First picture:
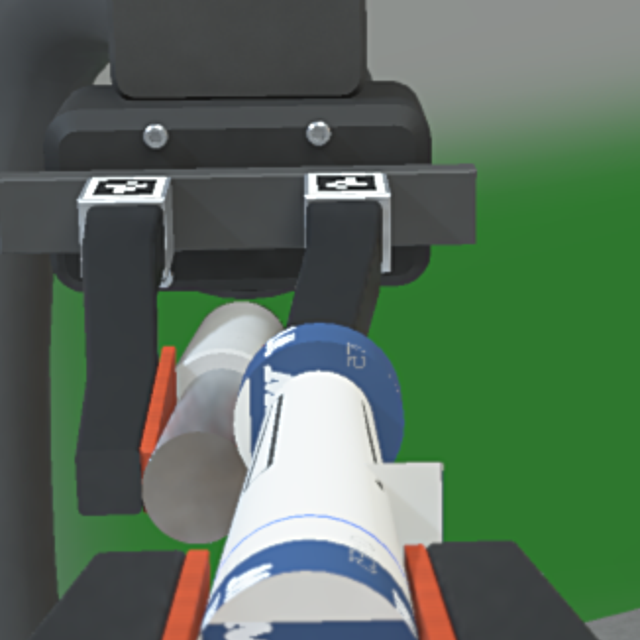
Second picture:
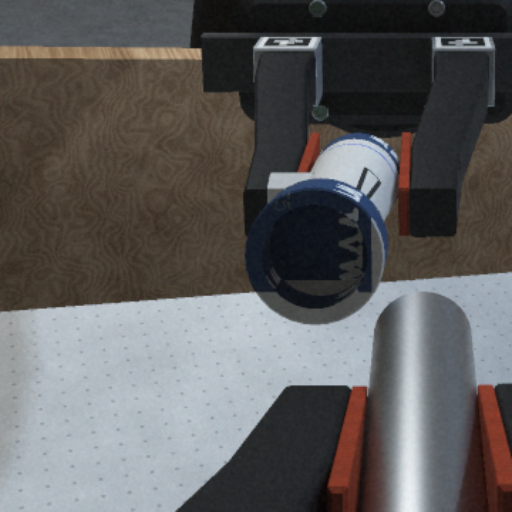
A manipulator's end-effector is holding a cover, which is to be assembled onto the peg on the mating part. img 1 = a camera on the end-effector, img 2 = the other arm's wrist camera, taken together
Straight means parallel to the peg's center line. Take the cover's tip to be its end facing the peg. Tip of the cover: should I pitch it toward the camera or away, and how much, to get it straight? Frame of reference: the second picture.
Away, 8.7°
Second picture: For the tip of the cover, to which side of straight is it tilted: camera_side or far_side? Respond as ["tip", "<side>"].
["tip", "camera_side"]
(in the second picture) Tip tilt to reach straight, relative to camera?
8.7° away from the camera.
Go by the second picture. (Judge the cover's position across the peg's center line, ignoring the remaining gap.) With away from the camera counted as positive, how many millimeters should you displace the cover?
9 mm
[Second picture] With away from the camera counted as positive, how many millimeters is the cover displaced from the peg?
-9 mm
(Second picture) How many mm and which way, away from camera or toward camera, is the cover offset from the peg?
9 mm toward the camera.
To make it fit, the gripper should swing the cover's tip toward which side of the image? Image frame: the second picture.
Right
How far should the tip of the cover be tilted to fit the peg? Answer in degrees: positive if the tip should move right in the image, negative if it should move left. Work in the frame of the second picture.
+2.8°
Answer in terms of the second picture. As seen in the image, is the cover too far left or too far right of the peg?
Too far left
